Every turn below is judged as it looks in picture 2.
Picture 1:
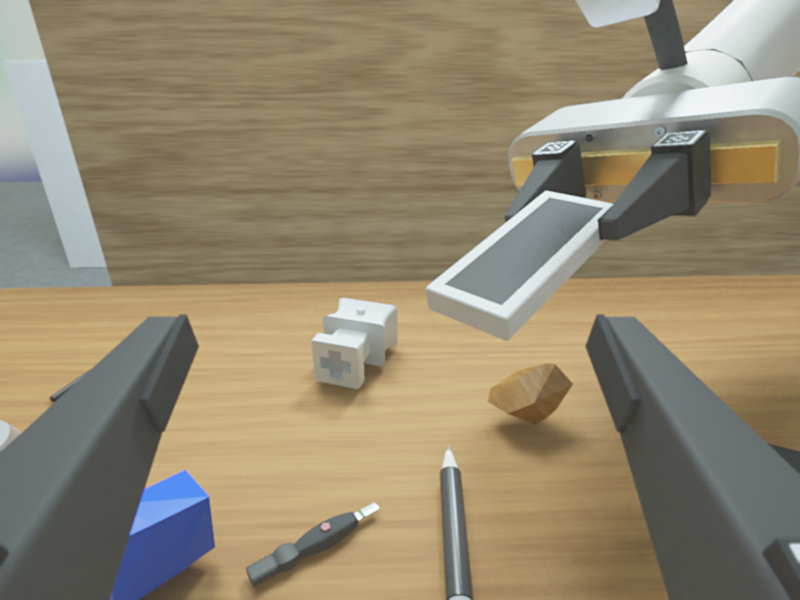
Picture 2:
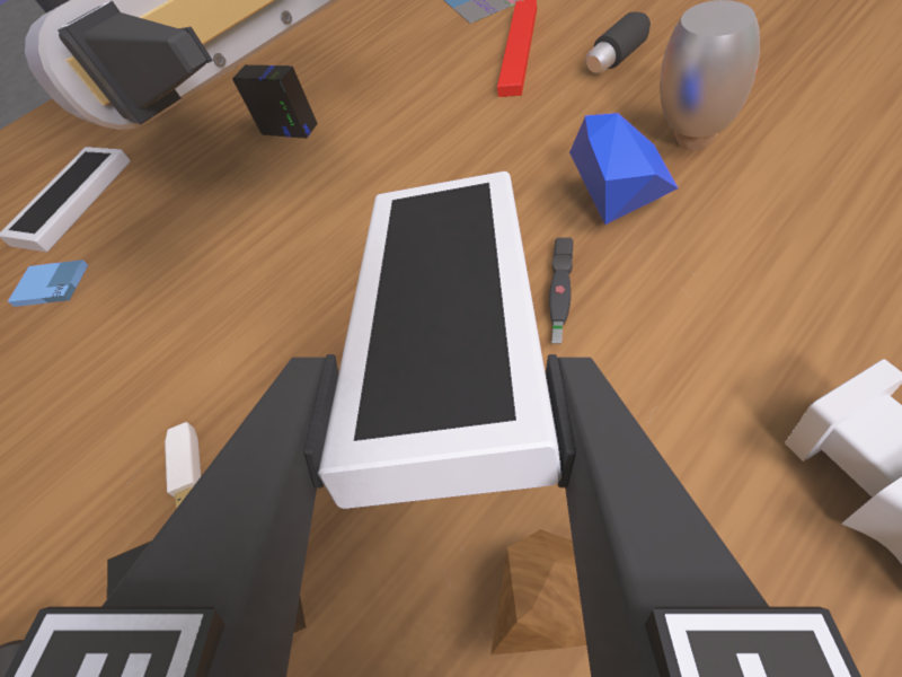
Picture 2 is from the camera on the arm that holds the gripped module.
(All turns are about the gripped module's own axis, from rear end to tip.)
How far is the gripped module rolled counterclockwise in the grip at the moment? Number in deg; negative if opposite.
11

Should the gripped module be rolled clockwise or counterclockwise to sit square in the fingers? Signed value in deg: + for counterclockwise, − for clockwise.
-11
